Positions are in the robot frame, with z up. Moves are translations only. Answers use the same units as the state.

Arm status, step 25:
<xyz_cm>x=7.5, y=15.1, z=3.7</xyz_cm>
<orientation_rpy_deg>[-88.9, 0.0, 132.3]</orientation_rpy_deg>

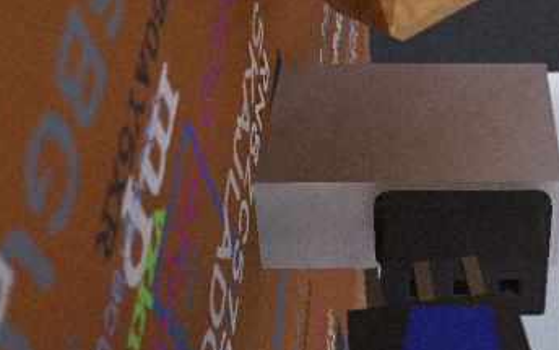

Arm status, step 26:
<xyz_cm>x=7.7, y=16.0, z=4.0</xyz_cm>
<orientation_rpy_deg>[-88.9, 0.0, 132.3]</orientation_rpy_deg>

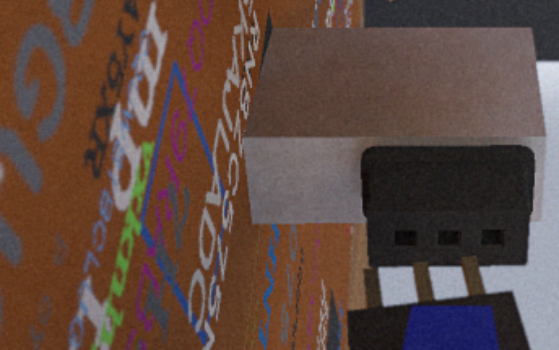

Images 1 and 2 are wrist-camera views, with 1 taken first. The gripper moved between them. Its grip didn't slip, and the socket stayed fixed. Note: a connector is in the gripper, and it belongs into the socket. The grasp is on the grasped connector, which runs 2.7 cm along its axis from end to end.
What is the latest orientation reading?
[-88.9, 0.0, 132.3]
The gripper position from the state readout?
x=7.7, y=16.0, z=4.0
